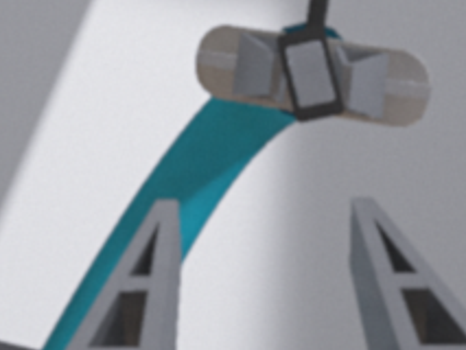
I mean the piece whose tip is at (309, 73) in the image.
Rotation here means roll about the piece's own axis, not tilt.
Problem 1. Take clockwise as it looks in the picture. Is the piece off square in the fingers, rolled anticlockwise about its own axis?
Yes
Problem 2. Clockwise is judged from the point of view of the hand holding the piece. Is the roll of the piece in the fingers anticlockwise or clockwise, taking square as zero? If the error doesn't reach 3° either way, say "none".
Clockwise
